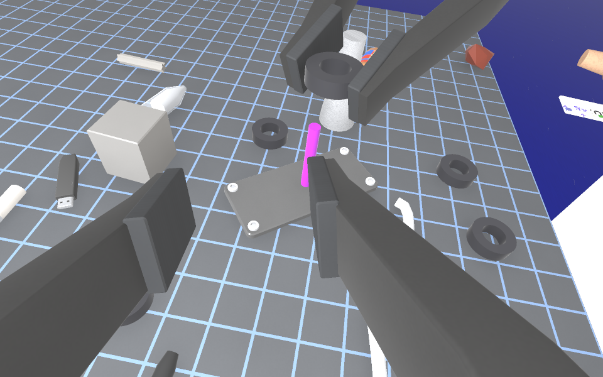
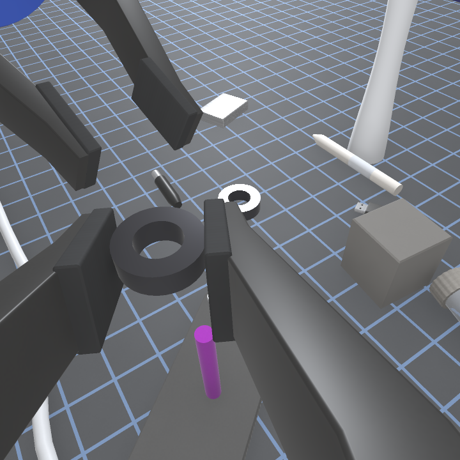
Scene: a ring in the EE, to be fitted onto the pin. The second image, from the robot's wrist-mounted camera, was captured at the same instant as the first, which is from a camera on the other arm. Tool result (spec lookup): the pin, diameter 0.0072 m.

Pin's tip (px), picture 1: [314, 126]
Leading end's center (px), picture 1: [332, 83]
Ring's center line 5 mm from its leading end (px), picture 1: [334, 74]
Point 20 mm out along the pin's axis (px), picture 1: [319, 97]
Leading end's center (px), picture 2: [162, 258]
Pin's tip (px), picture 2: [204, 333]
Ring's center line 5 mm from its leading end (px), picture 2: [160, 247]
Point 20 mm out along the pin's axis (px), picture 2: [198, 302]
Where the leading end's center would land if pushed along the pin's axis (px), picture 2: [177, 321]
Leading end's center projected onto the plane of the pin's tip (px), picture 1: [322, 139]
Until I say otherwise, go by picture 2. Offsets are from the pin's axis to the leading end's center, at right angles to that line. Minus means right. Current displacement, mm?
8 mm
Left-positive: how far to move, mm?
-8 mm
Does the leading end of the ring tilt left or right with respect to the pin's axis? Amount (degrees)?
Left, 1°
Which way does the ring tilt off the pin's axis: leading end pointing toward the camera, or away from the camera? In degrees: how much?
0°
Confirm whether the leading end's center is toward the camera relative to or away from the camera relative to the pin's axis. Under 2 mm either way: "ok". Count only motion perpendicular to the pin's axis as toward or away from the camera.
Away
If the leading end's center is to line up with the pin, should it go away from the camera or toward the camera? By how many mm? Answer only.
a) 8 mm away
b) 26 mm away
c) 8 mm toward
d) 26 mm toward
c
